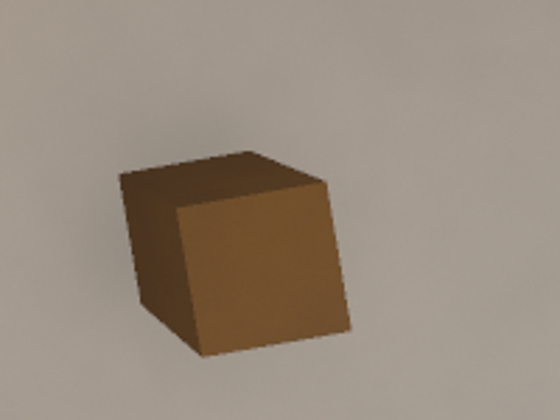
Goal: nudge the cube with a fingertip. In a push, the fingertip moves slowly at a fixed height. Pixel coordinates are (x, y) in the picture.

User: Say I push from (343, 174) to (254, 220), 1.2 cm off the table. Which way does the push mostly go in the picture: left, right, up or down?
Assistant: left

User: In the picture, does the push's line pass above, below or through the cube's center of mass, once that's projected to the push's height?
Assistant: Through it

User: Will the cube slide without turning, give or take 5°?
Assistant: Yes.
